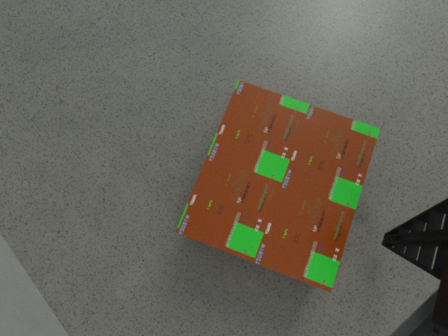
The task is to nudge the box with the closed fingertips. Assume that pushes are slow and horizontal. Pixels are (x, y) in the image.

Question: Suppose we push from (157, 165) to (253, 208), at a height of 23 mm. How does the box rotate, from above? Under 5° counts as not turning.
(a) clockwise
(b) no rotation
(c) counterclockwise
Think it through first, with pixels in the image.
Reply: In the image, it goes mostly right.
The center of mass is at (277, 184).
The push's line passes below the center of mass.
Pushing right, below the center of mass, turns it counterclockwise.
Answer: c
